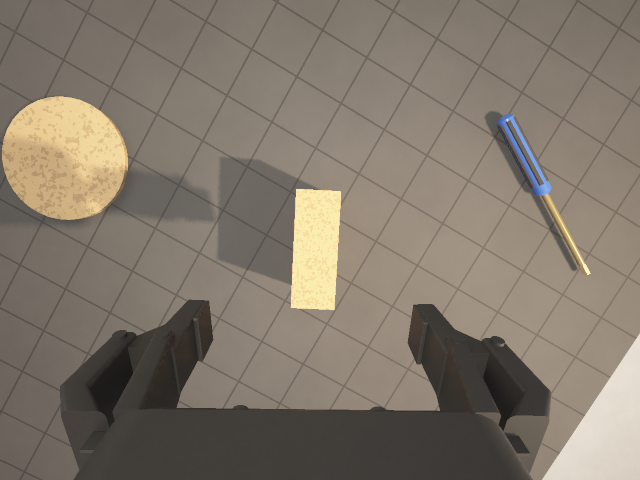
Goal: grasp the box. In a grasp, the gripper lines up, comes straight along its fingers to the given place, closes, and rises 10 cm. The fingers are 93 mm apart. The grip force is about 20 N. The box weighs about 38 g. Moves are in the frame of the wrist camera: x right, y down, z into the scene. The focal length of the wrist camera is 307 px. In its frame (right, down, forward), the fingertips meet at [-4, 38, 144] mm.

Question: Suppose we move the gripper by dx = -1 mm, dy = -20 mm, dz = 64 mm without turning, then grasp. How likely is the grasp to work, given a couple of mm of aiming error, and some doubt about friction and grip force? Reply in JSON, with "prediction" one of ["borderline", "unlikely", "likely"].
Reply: {"prediction": "borderline"}
